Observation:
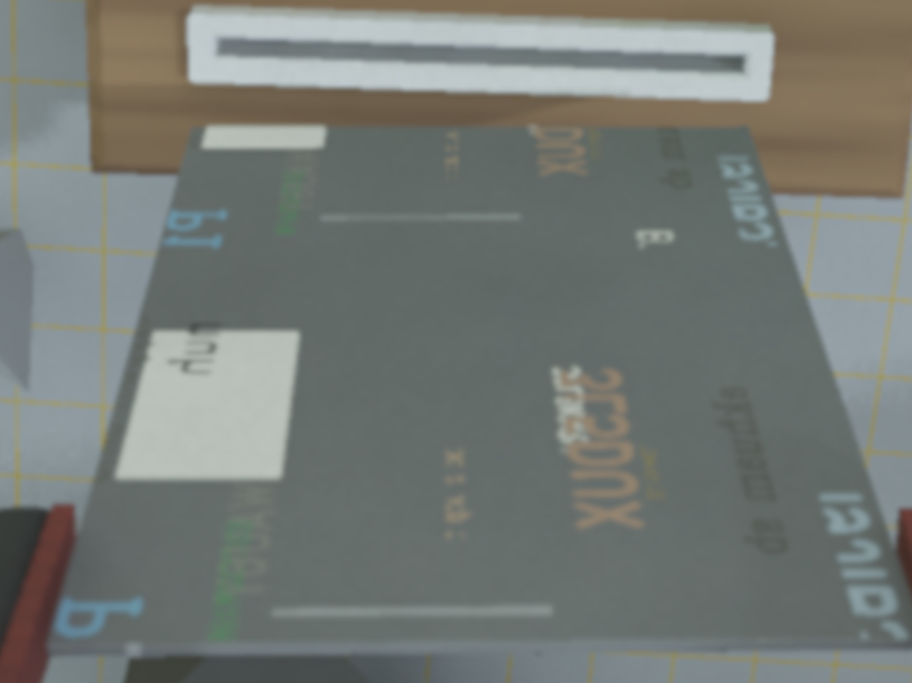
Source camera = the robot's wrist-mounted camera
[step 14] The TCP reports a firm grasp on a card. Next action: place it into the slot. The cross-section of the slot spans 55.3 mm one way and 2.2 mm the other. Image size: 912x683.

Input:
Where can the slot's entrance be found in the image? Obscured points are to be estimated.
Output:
[480, 57]
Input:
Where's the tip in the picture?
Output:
[470, 130]
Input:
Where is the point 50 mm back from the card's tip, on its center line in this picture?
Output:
[478, 373]
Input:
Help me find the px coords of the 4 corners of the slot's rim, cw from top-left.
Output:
[216, 38], [744, 56], [742, 76], [216, 58]
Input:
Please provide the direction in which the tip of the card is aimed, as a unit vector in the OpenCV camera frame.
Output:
[-0.02, -0.38, 0.93]
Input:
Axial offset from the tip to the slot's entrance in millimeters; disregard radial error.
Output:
17.0 mm
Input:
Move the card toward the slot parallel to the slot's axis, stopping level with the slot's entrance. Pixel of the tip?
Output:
[470, 69]
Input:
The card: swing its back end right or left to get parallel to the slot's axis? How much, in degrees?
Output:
left, 1°
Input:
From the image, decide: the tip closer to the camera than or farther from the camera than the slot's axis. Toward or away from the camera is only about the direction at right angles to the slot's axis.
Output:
farther
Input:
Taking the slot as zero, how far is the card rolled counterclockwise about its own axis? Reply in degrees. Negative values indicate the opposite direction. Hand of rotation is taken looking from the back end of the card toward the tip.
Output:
2
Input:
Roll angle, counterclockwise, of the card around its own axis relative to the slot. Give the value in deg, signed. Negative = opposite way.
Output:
2
